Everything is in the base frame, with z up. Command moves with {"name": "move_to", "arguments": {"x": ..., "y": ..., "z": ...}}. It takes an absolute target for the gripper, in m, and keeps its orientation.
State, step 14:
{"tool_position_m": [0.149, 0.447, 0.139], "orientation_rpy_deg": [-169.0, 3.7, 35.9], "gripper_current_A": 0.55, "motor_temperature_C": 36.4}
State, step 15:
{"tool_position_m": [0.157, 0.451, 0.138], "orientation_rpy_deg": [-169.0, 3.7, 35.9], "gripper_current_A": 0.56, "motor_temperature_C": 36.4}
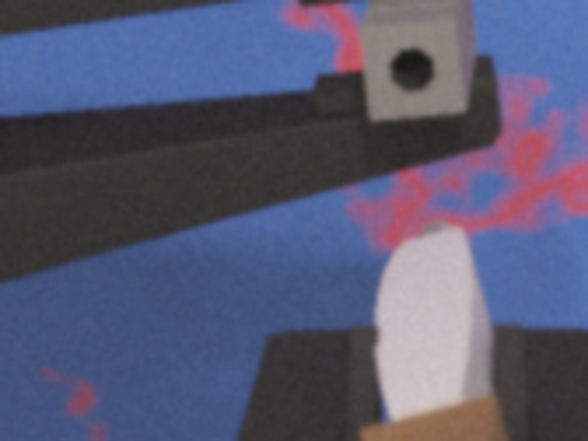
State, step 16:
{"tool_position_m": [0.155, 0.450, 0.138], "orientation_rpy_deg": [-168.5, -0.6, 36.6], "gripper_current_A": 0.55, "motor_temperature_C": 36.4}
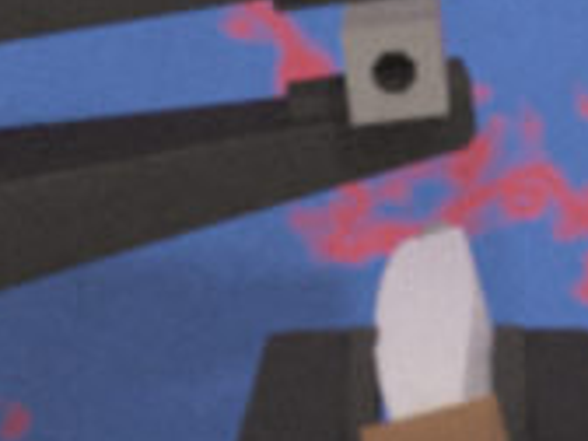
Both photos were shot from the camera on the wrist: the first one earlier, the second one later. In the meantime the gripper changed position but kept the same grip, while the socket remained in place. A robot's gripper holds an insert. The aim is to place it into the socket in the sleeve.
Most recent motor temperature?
36.4 C
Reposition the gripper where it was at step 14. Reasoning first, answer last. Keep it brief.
Now at [0.155, 0.450, 0.138]
Move by [-0.006, -0.003, 0.001]
x: 0.155 - 0.006 = 0.149
y: 0.450 - 0.003 = 0.447
z: 0.138 + 0.001 = 0.139
Answer: {"name": "move_to", "arguments": {"x": 0.149, "y": 0.447, "z": 0.139}}
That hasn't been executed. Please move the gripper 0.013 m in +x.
{"name": "move_to", "arguments": {"x": 0.168, "y": 0.450, "z": 0.138}}
